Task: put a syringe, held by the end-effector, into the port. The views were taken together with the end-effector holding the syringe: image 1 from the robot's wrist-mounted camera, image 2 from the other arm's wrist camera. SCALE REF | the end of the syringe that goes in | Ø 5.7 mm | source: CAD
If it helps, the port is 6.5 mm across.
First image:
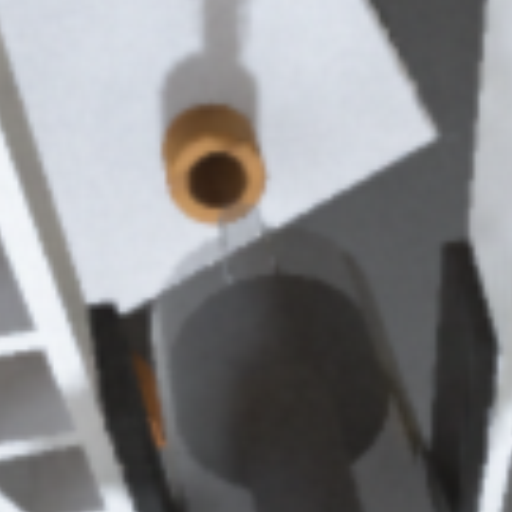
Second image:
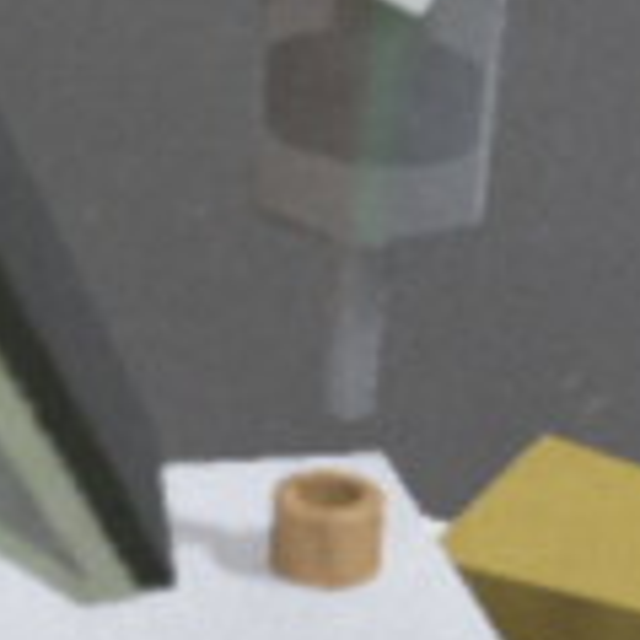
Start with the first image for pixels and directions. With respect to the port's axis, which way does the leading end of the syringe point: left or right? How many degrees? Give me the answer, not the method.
0 degrees

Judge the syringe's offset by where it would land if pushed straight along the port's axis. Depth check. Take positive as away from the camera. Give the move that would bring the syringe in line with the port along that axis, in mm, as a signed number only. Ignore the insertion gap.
-1
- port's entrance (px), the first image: (217, 180)
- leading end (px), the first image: (240, 222)
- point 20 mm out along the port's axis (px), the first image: (238, 273)
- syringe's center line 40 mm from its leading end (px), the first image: (294, 449)
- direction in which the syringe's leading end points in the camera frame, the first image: [-0.18, -0.65, 0.74]
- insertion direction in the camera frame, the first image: [-0.18, -0.64, 0.75]
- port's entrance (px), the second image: (329, 492)
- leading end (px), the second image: (347, 408)
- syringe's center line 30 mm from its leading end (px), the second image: (373, 100)
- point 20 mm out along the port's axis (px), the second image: (343, 294)
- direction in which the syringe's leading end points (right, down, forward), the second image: [-0.14, 0.89, 0.44]
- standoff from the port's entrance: 8 mm
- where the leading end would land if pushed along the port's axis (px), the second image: (341, 486)
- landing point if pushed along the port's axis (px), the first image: (232, 187)

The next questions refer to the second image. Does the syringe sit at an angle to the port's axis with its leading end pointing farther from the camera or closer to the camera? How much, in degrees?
0 degrees

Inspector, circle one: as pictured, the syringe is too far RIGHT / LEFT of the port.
Right

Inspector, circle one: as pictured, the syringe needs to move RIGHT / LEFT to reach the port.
Left
